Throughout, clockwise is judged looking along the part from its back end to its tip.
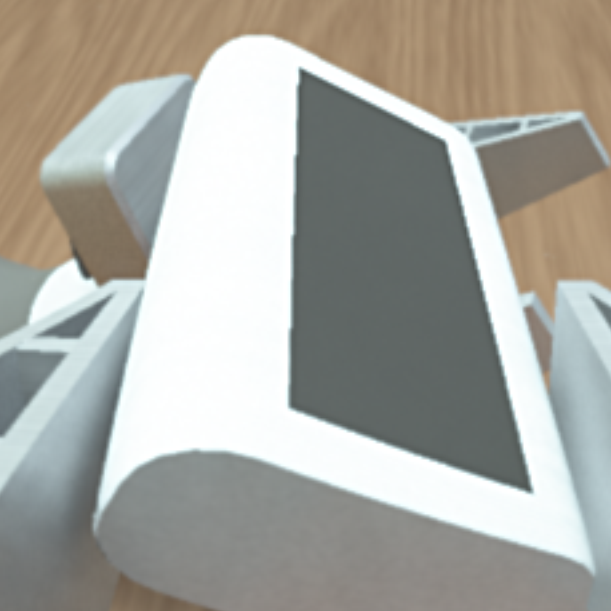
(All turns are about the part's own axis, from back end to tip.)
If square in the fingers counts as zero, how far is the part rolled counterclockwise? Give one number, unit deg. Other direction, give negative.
-30
